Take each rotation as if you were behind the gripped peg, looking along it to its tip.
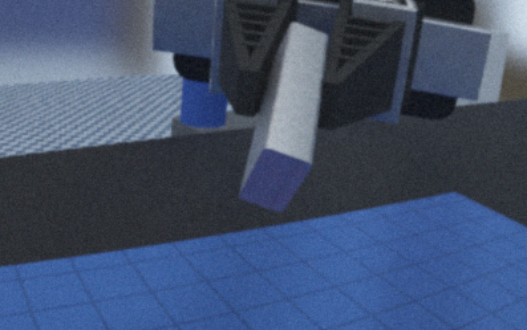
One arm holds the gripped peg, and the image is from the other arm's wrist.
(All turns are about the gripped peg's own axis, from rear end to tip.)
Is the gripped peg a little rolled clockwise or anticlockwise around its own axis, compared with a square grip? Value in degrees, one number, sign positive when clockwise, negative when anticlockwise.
-18.1
